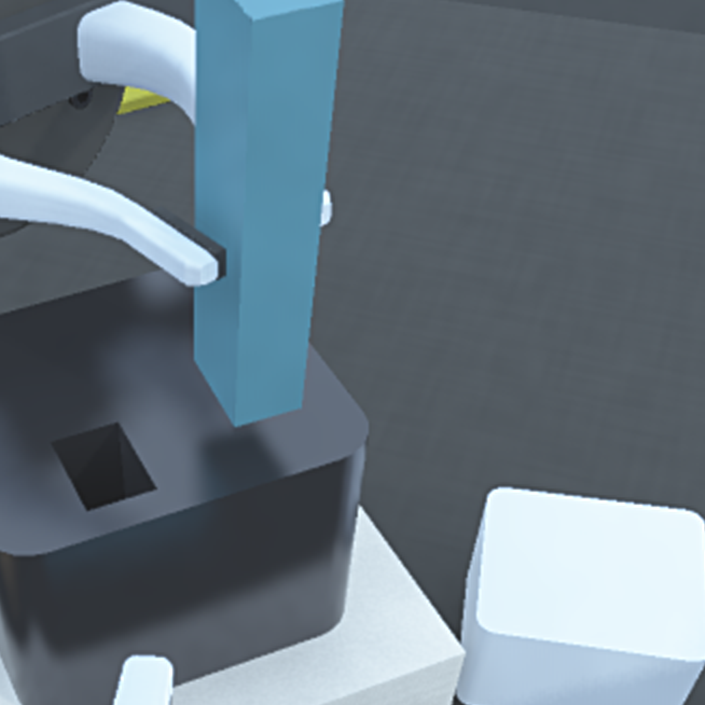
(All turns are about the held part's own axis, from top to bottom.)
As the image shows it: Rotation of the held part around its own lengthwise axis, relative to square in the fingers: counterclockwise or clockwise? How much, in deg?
Clockwise, 17 deg
